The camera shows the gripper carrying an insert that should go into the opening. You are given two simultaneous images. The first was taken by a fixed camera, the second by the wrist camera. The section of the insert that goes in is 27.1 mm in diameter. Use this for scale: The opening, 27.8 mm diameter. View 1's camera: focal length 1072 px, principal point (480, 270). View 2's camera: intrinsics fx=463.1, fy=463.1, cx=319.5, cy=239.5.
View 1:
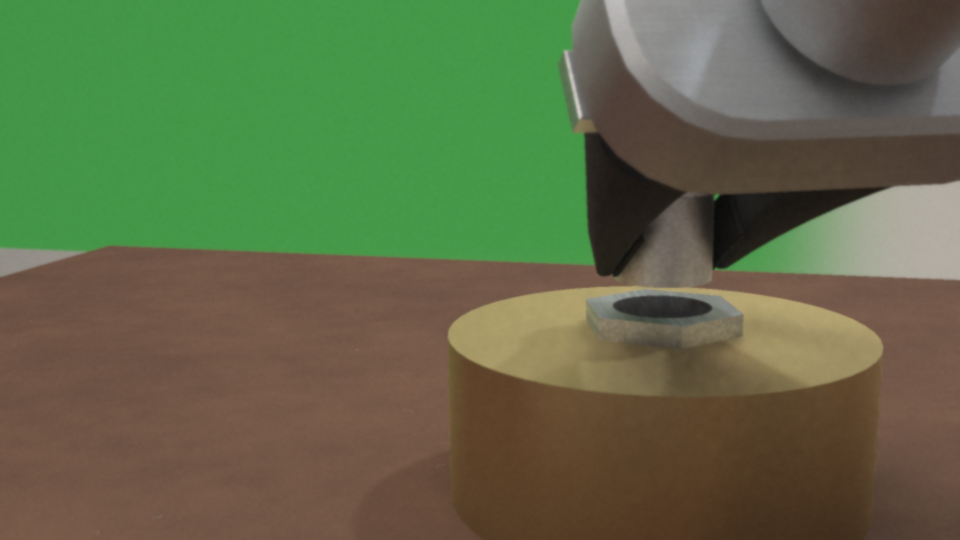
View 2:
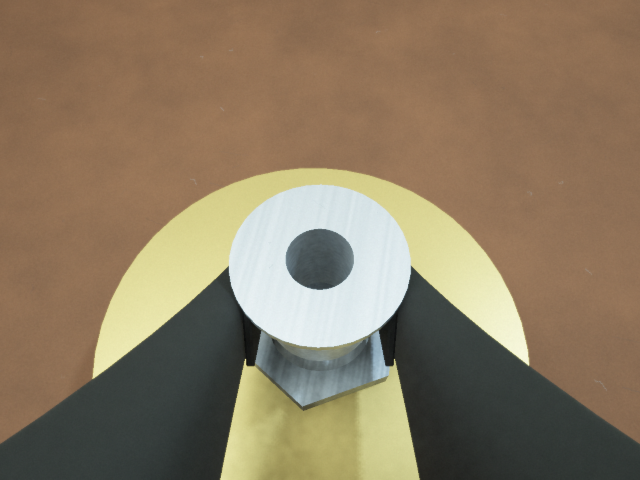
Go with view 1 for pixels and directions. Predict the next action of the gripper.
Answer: It's lined up and straight, so push it straight in.
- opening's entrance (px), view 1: (662, 306)
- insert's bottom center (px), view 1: (662, 277)
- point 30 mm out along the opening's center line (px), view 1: (664, 200)
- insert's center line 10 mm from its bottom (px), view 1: (663, 242)
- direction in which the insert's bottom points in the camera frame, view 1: [0.01, 0.98, 0.20]
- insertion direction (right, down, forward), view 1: [0.01, 0.98, 0.20]
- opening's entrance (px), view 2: (320, 318)
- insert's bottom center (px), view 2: (320, 307)
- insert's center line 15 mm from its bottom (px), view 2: (319, 283)
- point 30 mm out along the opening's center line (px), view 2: (319, 269)
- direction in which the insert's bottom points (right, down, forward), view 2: [0.00, 0.49, 0.87]
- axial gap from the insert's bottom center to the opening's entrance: 8.2 mm
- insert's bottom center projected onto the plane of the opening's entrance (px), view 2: (320, 318)
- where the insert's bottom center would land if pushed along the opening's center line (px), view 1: (662, 306)
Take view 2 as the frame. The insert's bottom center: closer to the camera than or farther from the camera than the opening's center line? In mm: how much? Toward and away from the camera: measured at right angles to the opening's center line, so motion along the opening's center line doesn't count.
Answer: 0.0 mm
